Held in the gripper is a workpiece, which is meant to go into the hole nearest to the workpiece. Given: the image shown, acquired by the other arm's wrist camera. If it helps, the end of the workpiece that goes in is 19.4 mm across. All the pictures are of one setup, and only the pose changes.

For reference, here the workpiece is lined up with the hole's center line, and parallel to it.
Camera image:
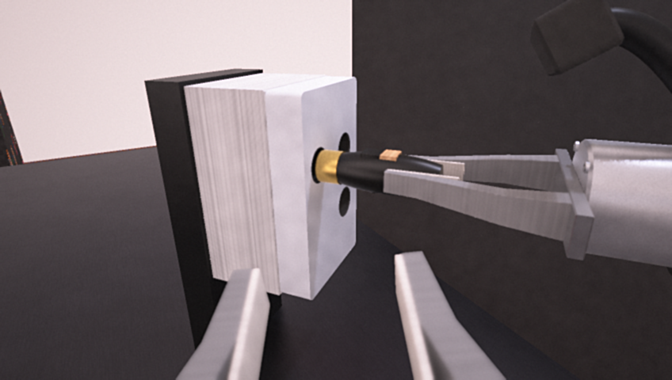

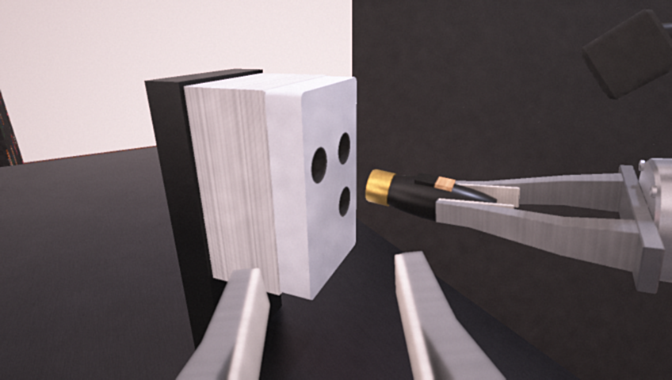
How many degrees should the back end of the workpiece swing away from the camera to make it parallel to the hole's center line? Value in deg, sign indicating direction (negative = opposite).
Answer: -1

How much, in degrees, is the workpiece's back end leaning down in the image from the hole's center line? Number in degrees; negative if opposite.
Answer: 5

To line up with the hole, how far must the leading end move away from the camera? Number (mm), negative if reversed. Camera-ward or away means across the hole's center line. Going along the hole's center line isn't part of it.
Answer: -10.1
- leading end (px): (371, 185)

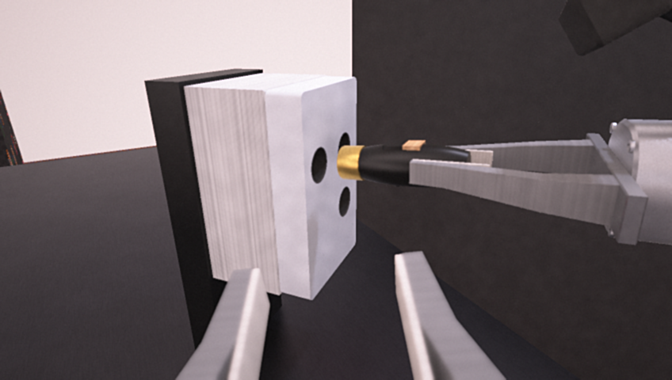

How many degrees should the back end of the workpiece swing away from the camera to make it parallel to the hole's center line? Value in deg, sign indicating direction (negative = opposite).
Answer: 4

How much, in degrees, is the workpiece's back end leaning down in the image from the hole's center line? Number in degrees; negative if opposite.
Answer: -4

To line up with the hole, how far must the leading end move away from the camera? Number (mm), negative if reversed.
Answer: 1.3
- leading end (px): (343, 162)

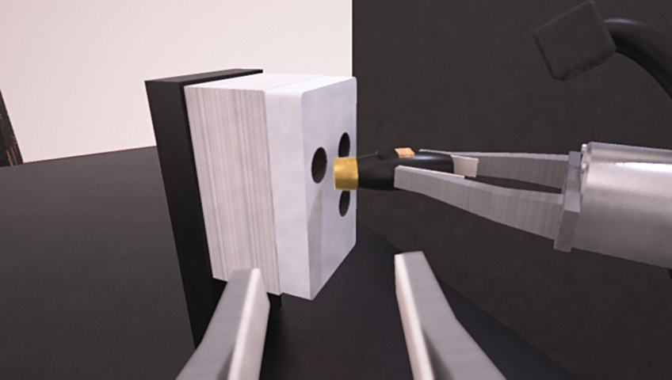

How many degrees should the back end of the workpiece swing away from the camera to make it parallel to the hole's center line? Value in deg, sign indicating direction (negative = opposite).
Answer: -25

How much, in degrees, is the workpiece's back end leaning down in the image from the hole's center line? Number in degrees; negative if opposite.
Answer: -10

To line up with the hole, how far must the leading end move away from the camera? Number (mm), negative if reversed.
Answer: -0.4
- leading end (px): (333, 174)

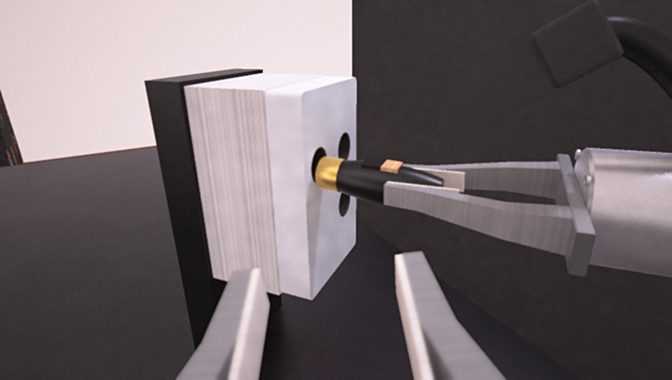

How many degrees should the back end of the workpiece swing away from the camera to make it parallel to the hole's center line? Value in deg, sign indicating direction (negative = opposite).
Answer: -1

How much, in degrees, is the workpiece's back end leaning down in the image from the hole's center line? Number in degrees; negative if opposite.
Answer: 3

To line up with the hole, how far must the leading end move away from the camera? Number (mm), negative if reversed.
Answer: 1.6
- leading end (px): (322, 172)

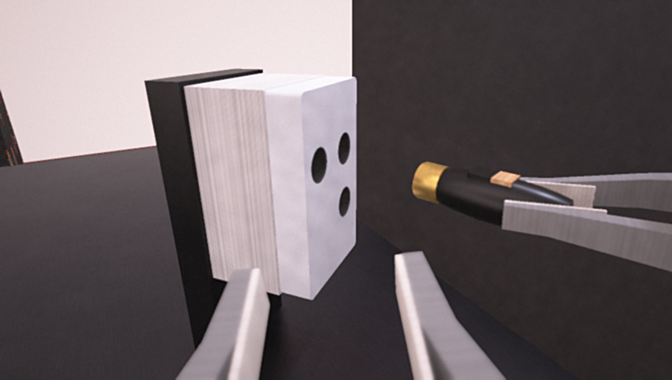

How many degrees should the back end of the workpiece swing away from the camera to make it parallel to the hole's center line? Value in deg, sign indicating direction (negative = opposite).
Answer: 16

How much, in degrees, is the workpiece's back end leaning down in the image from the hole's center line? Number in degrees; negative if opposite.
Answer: 7

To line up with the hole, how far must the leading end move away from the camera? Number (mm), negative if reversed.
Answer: 4.6
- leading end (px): (421, 179)

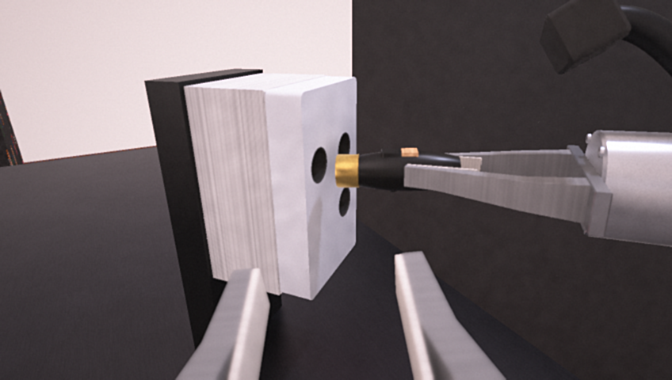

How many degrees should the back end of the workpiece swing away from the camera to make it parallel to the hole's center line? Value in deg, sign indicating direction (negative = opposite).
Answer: -15

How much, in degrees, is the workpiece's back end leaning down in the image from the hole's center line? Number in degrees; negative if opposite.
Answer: -7

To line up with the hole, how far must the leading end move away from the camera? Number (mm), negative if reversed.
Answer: -0.8
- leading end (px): (337, 170)

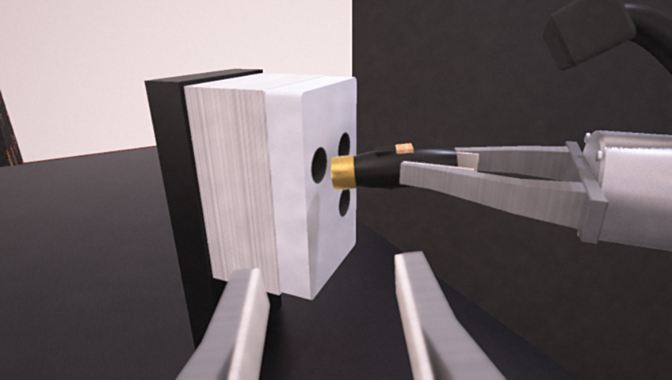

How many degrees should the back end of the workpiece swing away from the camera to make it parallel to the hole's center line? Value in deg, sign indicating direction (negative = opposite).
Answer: -16

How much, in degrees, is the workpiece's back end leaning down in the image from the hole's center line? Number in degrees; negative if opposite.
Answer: -12

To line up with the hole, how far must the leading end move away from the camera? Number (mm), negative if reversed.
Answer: 2.5
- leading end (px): (333, 173)
